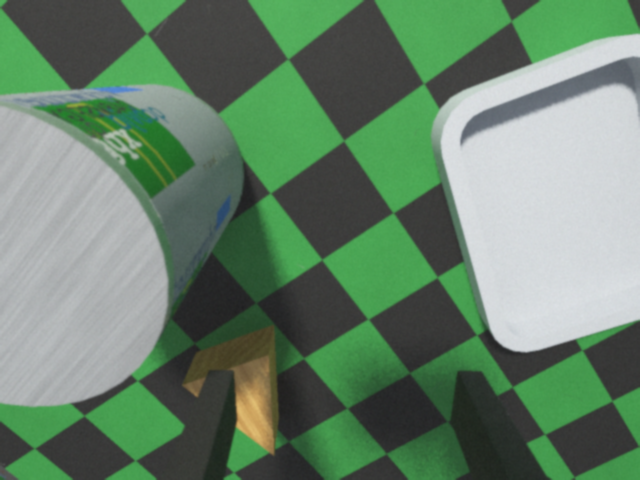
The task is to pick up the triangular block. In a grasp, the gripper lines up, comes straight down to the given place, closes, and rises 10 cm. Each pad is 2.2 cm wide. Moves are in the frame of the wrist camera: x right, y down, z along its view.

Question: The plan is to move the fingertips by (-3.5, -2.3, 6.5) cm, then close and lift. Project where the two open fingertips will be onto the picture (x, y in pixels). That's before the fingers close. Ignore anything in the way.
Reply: (190, 303) and (343, 304)

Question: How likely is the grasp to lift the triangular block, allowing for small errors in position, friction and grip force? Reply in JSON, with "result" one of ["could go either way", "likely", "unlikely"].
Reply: {"result": "unlikely"}
